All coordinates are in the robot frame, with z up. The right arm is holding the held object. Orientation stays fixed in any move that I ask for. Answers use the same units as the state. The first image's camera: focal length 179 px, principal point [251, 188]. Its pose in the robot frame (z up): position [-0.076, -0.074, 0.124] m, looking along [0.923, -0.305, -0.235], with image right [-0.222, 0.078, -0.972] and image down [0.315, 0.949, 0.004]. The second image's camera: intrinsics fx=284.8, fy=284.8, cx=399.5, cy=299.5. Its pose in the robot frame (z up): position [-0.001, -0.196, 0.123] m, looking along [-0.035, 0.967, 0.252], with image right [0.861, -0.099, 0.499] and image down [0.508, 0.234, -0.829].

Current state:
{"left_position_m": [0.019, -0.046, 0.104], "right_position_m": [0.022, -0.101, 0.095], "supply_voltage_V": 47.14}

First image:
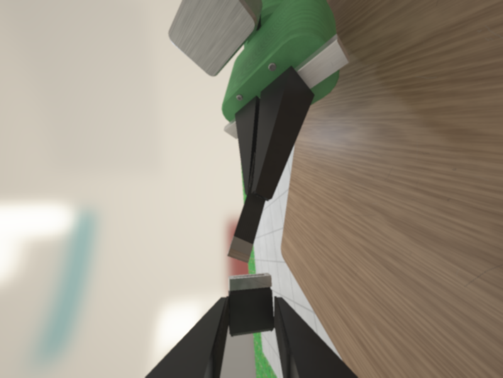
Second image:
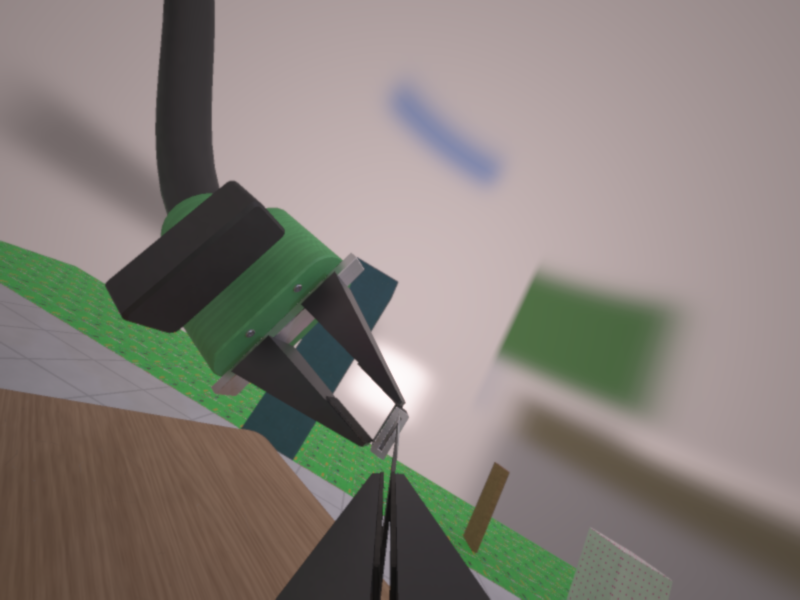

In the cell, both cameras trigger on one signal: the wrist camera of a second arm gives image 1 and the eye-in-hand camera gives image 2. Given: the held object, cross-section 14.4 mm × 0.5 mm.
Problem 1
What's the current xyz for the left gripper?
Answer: [0.019, -0.046, 0.104]
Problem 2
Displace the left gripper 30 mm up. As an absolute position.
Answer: [0.019, -0.046, 0.134]
